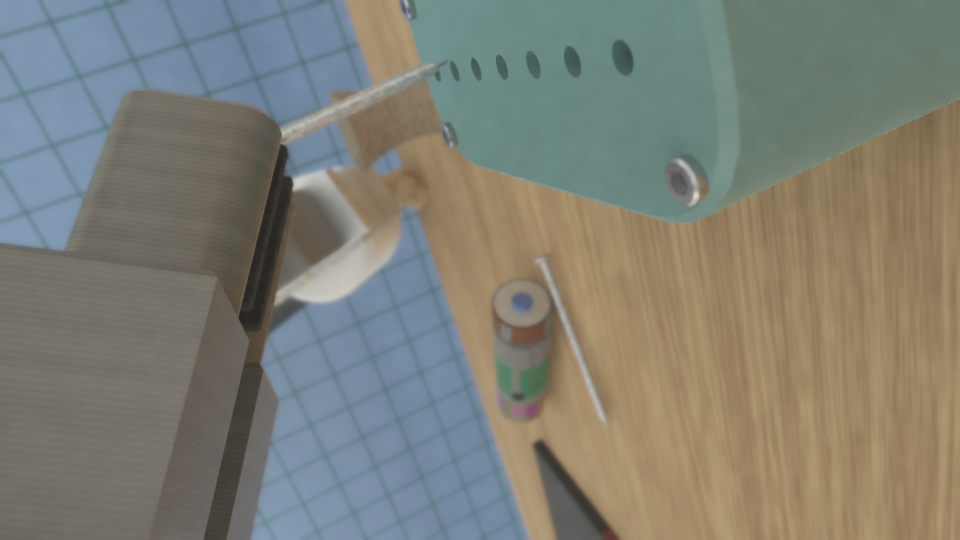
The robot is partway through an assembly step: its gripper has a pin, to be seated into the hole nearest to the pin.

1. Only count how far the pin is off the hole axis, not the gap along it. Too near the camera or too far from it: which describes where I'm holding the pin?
Too far from it.

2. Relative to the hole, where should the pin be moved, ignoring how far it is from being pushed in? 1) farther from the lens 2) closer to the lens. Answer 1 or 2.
2

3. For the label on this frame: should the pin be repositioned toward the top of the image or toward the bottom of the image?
Bottom

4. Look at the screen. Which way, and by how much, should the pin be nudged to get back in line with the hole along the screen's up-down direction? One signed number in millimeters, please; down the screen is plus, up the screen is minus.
+2 mm

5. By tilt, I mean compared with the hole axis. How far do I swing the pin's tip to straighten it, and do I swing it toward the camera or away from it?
8°, away from the camera

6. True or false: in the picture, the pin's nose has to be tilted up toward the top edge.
False

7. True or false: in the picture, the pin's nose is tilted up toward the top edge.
True
